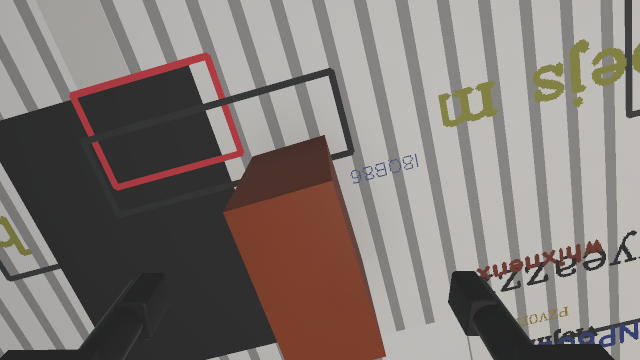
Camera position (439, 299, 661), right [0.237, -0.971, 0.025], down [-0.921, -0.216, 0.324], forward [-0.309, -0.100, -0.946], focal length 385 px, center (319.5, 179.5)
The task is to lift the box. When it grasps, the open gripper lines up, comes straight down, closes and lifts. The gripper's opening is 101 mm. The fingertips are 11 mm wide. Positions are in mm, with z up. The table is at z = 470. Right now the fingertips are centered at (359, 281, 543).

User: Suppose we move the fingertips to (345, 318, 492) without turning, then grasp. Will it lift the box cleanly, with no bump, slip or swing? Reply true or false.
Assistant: false
